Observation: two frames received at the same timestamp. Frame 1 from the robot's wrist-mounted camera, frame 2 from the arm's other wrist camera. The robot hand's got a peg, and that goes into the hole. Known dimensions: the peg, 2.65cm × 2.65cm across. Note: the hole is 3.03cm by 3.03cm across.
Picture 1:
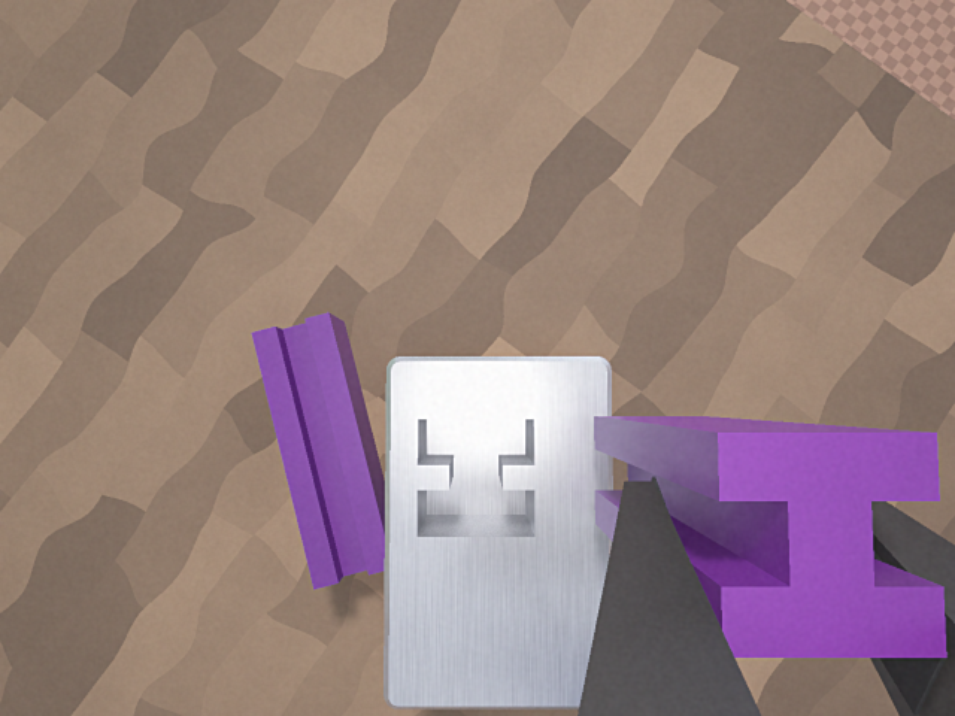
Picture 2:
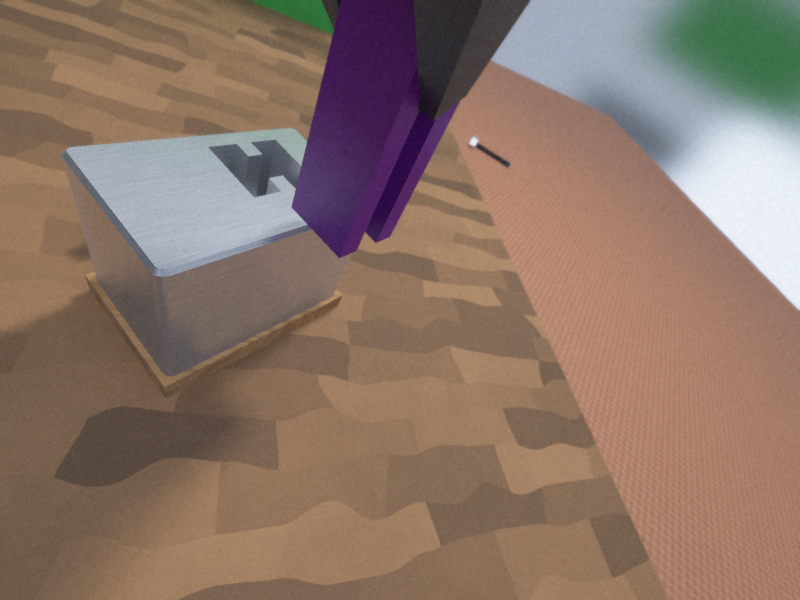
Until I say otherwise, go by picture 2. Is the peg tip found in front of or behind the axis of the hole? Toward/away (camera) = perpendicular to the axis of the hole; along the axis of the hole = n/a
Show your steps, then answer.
Tip at (342, 222), hole at (265, 165)
Gap along the axis ≈ 6.1 mm
Pushed straight in, it lands at (338, 234)
Its miss has a component of 43.4 px toward the viewer
Scale that way ≈ 1.56 px/mm
Offset = 43.4 / 1.56 = 27.8 mm
=> In front
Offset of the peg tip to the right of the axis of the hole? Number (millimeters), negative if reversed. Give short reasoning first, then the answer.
Tip at (342, 222), hole at (265, 165)
Gap along the axis ≈ 6.1 mm
Pushed straight in, it lands at (338, 234)
Its miss has a component of 87.7 px to the right
Scale that way ≈ 2.69 px/mm
Offset = 87.7 / 2.69 = 32.6 mm
=> 32.6
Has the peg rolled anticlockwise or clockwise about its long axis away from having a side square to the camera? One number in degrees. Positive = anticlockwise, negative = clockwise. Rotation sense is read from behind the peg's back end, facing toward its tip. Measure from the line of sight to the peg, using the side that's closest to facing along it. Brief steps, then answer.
Across its tip, its midline runs from (320, 199) to (366, 246)
Square to the camera, that would run from (308, 208) to (376, 236)
So it's rolled about 36° clockwise
=> -36
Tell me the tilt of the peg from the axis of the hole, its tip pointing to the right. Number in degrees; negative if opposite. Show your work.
Tip at (342, 222)
50 mm back along its center line: (393, 88)
If it were straight, that would be at (393, 88)
The difference has a component of 0.0 px to the left
At about 3.68 px/mm, that's 0.0 / 3.68 = 0.0 mm
Its back end leans asin(0.0 / 50) = 0° that way
=> 0
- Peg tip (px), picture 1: (647, 469)
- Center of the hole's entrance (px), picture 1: (476, 477)
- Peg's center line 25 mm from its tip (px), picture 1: (677, 481)
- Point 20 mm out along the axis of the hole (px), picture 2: (273, 119)
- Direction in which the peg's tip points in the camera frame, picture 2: [-0.39, 0.60, 0.70]
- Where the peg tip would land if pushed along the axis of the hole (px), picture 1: (641, 467)
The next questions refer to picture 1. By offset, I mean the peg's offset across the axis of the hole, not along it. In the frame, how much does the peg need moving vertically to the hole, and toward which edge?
2.7 mm, toward the bottom edge
